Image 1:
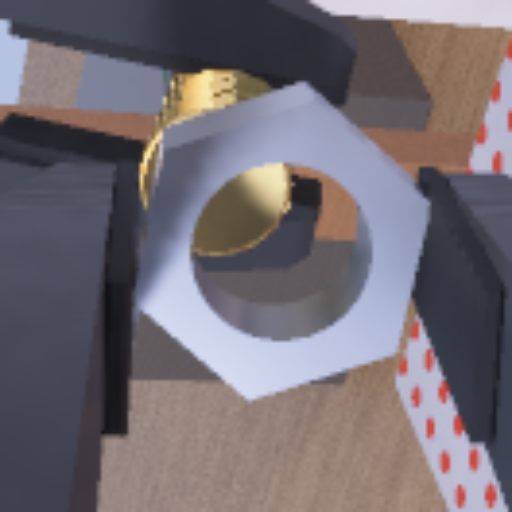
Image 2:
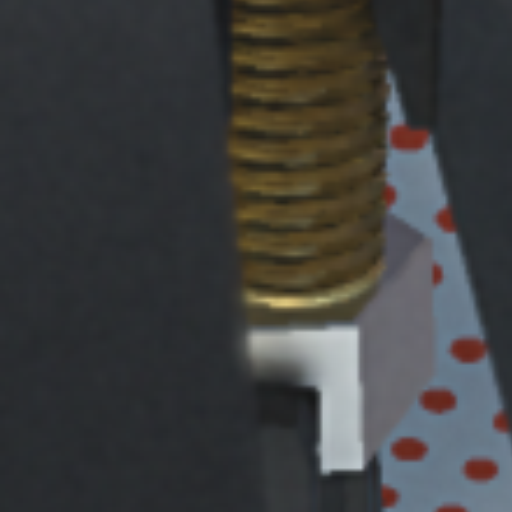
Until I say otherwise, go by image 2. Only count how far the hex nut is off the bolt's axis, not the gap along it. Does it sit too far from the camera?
Yes.
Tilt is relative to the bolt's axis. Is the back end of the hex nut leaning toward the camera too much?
No
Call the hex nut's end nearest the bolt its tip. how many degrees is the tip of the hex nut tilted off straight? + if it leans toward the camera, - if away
+4.2°
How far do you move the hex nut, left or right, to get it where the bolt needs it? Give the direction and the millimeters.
2.0 mm right
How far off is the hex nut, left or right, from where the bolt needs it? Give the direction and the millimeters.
2.0 mm left
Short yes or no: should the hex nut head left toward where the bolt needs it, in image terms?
No
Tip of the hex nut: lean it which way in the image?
Right
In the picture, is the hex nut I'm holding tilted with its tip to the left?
Yes
